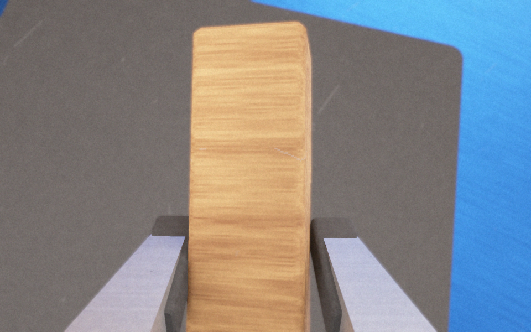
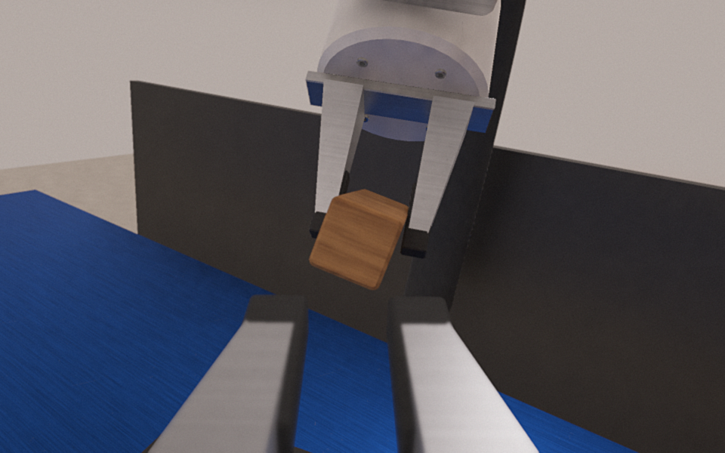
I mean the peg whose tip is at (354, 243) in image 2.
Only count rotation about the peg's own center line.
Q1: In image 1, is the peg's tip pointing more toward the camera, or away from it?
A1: Away

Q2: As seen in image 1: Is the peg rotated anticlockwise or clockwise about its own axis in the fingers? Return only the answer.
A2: Anticlockwise

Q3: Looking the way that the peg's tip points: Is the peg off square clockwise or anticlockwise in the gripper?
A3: Anticlockwise

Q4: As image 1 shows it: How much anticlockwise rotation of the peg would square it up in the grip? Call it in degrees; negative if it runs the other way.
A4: -12
